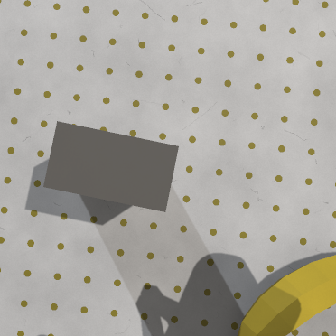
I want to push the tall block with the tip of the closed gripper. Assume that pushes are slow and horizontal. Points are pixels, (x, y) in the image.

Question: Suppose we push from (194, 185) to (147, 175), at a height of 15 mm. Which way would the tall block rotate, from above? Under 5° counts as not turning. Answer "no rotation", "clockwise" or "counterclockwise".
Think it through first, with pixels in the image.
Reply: In the image, it goes mostly left.
The center of mass is at (112, 167).
The push's line passes through the center of mass.
Pushing left, through the center of mass, slides it with almost no turn.
Answer: no rotation
